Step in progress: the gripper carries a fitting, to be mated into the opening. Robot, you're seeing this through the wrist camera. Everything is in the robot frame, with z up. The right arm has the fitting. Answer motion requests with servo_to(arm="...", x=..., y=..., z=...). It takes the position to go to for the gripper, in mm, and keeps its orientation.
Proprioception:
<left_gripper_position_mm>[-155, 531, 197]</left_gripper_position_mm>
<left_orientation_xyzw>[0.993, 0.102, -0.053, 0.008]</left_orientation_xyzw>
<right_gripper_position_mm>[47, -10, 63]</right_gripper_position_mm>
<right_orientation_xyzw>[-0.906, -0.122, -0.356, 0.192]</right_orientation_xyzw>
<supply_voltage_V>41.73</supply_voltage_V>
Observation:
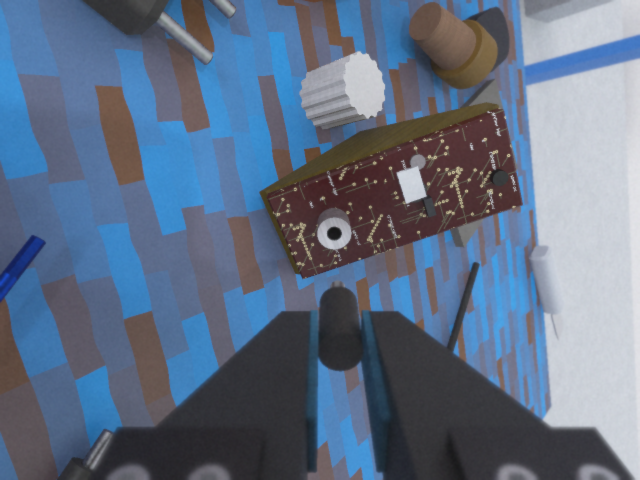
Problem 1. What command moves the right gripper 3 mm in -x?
servo_to(arm="right", x=44, y=-10, z=63)
